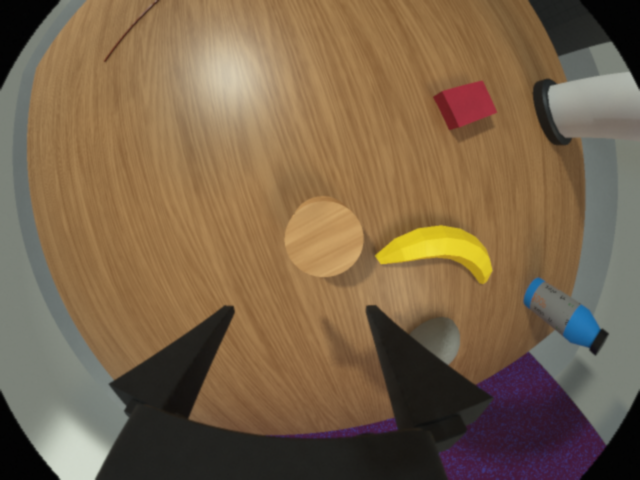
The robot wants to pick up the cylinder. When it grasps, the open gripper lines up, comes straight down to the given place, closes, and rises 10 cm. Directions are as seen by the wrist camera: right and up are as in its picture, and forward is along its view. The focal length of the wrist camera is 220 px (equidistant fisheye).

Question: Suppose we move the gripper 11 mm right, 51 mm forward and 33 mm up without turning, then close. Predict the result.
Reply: It's held firmly, and lifts cleanly.

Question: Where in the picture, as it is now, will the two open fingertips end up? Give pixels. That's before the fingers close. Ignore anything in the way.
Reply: (276, 239) and (366, 237)

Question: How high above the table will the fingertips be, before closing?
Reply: 33 mm
